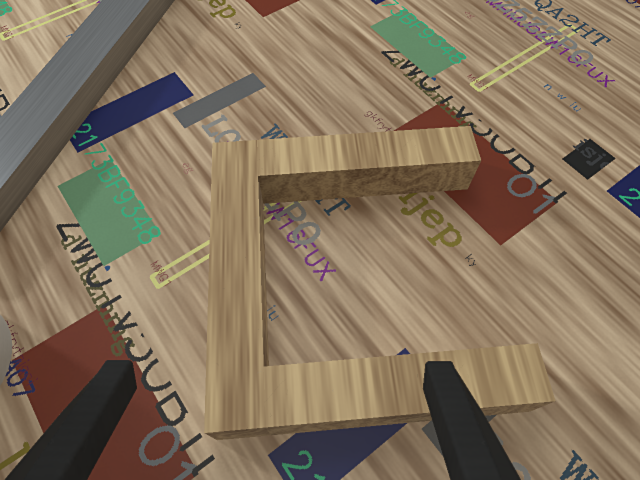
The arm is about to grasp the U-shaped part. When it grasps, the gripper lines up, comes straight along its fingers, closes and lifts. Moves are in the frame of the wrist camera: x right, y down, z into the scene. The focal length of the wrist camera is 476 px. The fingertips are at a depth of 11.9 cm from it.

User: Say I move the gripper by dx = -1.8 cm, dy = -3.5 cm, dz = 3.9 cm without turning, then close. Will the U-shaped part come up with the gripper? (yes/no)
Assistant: yes

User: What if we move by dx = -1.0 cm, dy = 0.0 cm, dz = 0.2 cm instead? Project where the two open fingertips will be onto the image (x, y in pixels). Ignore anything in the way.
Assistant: [97, 372] and [380, 373]

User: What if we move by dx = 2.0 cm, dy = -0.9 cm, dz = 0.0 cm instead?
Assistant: [214, 337] and [502, 338]

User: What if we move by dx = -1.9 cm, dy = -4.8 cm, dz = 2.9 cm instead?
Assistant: [110, 192] and [341, 193]
